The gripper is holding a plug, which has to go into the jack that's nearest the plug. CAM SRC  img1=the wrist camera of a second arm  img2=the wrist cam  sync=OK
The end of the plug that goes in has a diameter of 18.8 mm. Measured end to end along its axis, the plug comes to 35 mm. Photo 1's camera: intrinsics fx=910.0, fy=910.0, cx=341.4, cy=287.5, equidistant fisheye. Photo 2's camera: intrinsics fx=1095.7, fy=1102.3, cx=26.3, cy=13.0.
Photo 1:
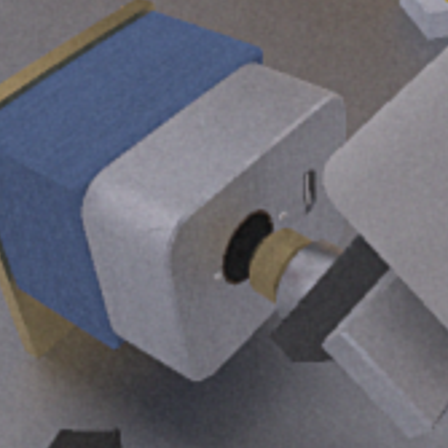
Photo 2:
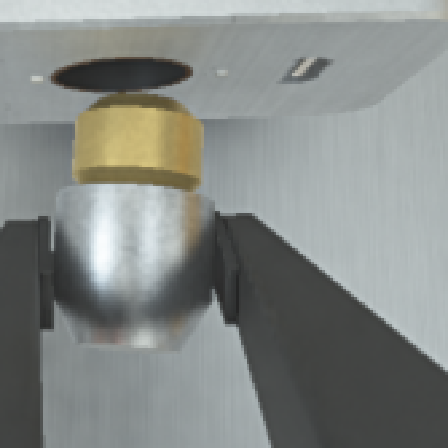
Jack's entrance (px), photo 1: (248, 247)
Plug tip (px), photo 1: (267, 256)
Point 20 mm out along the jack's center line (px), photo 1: (311, 279)
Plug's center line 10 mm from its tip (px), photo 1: (295, 273)
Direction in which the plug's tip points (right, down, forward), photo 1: [-0.76, -0.44, 0.47]
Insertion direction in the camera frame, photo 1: [-0.83, -0.41, 0.39]
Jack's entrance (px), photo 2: (121, 75)
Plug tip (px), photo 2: (140, 105)
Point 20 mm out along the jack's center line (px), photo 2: (128, 214)
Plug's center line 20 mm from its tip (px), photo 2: (133, 241)
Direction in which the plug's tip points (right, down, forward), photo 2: [0.08, -0.94, 0.33]
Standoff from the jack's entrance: 3.7 mm
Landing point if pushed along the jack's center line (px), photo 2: (139, 81)
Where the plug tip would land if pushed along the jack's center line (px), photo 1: (256, 250)
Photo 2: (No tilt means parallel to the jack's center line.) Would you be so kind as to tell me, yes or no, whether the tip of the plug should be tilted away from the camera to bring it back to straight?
No
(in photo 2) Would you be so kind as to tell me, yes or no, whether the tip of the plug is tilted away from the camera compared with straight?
Yes
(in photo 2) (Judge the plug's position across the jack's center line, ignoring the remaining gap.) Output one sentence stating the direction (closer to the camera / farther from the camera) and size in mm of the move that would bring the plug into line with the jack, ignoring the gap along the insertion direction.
Move it 3.8 mm closer to the camera.
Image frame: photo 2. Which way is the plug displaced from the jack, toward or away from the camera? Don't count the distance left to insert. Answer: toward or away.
away
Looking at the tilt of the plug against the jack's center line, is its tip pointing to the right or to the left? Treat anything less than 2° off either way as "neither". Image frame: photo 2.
Right
